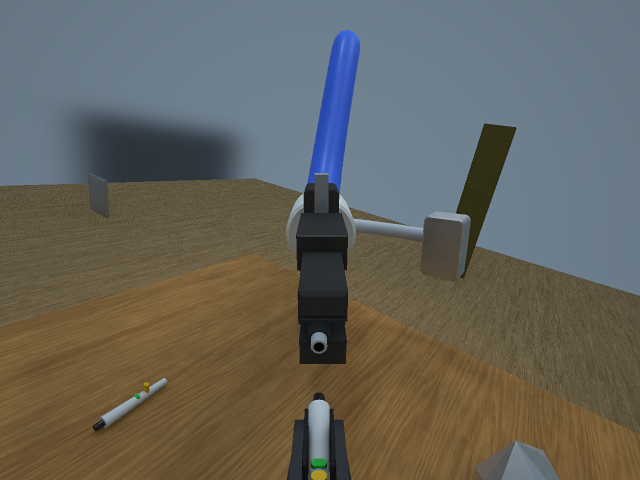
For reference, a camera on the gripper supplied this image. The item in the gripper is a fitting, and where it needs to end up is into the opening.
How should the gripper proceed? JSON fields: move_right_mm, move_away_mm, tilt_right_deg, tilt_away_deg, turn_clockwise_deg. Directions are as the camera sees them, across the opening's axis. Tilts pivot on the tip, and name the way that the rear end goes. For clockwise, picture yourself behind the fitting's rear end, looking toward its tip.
{"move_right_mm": 0.0, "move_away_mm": 0.0, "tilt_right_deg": 0, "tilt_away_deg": 0, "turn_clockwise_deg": 0}
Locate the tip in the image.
(319, 396)
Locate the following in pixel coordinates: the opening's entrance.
(319, 347)
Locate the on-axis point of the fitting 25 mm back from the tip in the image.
(319, 464)
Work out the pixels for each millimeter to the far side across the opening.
1.9
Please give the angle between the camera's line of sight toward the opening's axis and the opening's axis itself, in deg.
37 deg
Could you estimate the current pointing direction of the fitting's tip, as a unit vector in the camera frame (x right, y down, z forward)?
[0.00, -0.32, 0.95]
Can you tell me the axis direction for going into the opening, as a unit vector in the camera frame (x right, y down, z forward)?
[0.00, -0.32, 0.95]
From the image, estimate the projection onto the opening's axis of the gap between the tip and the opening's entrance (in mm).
28.3 mm
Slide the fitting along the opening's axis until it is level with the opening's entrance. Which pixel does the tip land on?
(319, 347)
